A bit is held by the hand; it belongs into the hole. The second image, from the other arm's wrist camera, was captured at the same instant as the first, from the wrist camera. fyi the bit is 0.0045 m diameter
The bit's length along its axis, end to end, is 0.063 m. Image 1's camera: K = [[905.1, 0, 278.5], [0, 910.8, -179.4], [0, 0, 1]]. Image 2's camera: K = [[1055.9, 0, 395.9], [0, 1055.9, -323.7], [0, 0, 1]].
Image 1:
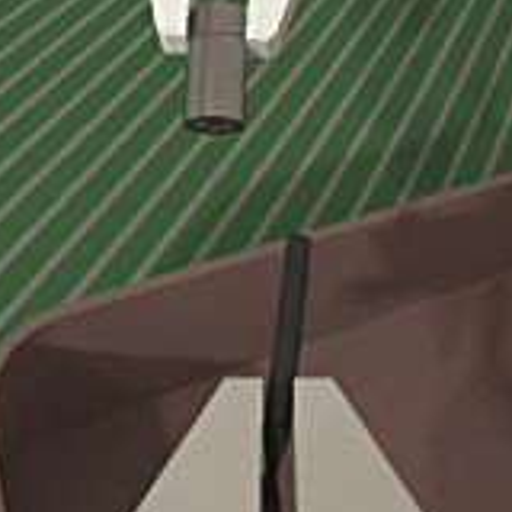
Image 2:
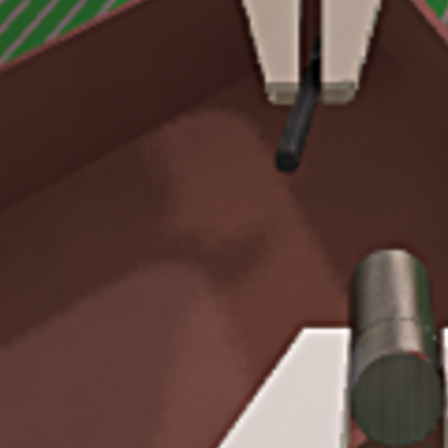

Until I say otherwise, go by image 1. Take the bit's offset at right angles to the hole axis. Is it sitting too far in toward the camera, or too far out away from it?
Too far in toward the camera

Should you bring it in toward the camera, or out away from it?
Out away from it

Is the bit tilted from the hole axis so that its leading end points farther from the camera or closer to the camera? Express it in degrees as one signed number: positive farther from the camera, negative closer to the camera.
6.2

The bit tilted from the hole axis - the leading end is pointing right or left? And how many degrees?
7.8° right

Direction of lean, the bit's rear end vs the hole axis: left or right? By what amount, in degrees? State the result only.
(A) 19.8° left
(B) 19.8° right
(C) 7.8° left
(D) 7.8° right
C
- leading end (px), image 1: x=299, y=237
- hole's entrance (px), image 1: x=213, y=125
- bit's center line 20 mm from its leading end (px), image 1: x=284, y=366
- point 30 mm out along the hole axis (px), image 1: x=206, y=293
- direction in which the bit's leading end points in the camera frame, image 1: [0.14, -0.74, 0.65]
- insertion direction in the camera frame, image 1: [0.01, -0.82, 0.57]
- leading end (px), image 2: x=286, y=162
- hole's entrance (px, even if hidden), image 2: x=389, y=291
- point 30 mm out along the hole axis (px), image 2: x=381, y=195
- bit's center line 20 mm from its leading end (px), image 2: x=305, y=103
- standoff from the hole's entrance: 22 mm
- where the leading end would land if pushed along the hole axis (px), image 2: x=278, y=230
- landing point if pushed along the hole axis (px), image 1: x=298, y=110

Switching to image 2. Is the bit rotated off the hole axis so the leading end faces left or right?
left
